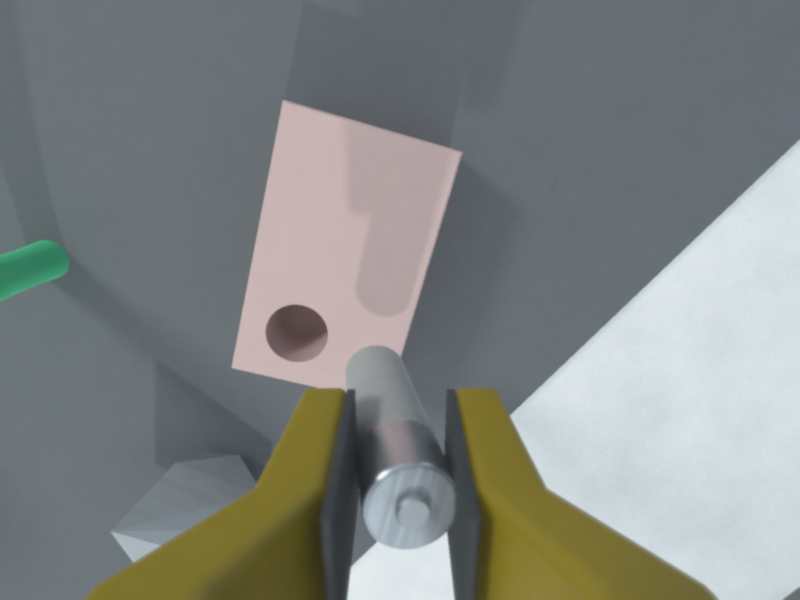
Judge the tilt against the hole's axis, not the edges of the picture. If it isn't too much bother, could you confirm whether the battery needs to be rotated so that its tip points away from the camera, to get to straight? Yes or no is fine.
No

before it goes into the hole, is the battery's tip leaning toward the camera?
no

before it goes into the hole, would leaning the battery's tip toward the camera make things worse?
no

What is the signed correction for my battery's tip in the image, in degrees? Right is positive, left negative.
6°

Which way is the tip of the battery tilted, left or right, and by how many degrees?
Left, 6 degrees

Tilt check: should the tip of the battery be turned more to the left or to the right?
right

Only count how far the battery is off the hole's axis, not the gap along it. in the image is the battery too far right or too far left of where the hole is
too far right
